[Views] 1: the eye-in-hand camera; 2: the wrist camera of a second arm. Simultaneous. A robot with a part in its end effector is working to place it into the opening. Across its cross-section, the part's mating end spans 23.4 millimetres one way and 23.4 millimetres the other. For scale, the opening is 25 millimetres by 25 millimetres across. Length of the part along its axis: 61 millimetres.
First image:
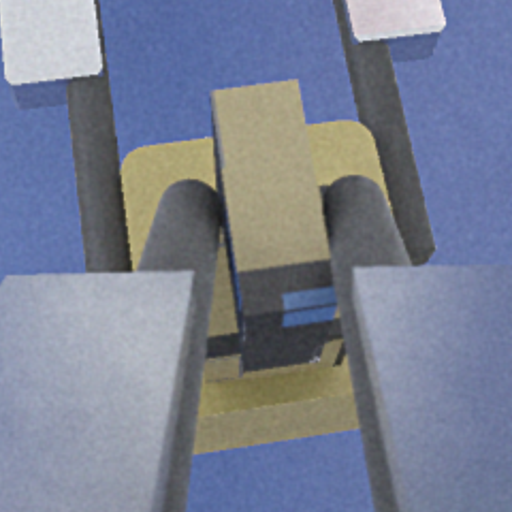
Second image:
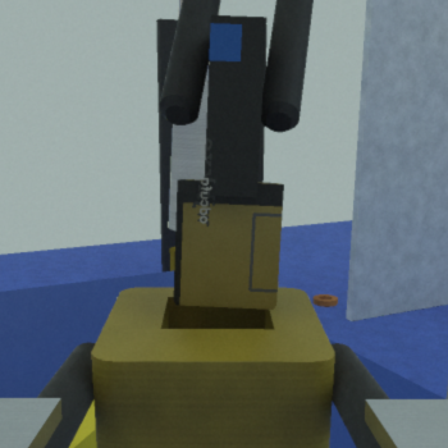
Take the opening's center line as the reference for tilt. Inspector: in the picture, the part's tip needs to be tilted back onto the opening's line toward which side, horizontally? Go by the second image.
Right
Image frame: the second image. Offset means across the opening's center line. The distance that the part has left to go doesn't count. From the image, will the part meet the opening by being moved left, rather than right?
Yes
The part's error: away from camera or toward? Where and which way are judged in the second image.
Away from the camera.
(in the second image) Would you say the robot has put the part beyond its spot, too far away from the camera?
Yes
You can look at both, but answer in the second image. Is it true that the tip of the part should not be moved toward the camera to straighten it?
Yes
